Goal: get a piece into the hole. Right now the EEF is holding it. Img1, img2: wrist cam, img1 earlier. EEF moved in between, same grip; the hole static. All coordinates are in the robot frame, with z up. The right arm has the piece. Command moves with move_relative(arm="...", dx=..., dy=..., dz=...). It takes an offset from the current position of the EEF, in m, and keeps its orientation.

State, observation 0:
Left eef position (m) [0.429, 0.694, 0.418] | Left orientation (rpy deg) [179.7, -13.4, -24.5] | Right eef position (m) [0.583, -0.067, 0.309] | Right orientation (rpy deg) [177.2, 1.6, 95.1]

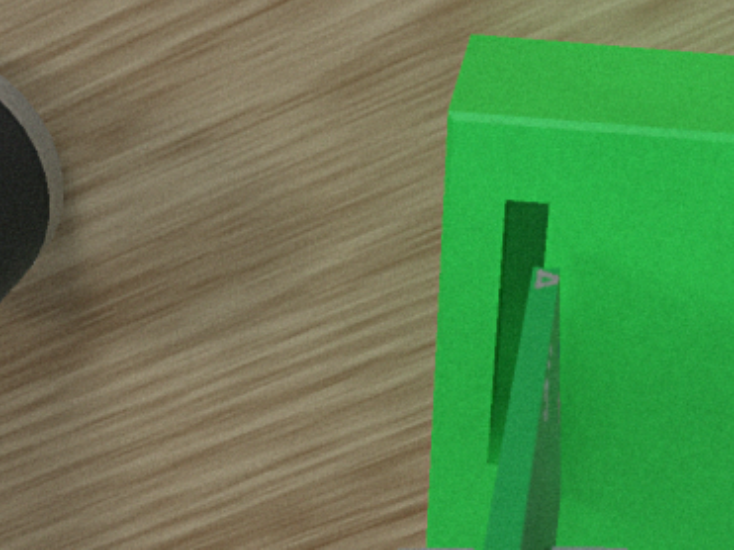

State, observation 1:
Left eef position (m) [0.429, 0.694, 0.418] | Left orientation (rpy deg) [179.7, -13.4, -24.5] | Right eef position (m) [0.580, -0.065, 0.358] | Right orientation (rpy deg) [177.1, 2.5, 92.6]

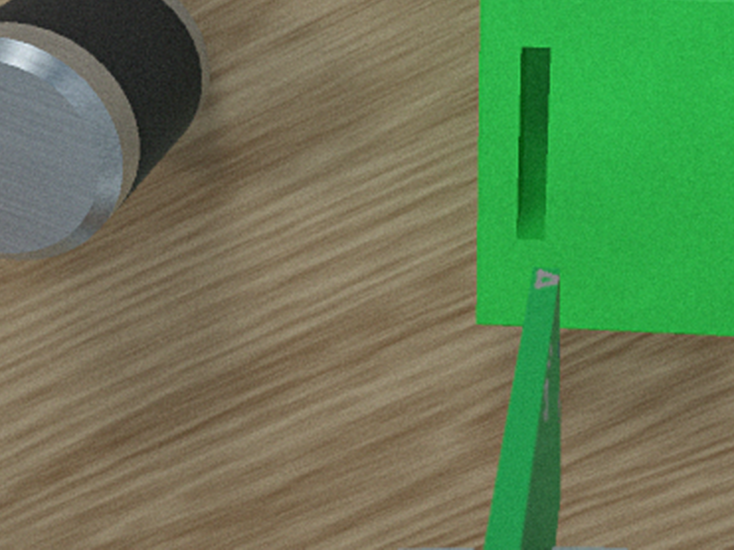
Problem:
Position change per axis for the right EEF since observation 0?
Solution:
[-0.003, 0.002, 0.049]
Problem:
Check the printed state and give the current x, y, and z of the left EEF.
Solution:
[0.429, 0.694, 0.418]
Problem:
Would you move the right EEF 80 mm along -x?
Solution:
move_relative(arm="right", dx=-0.080, dy=0.000, dz=0.000)
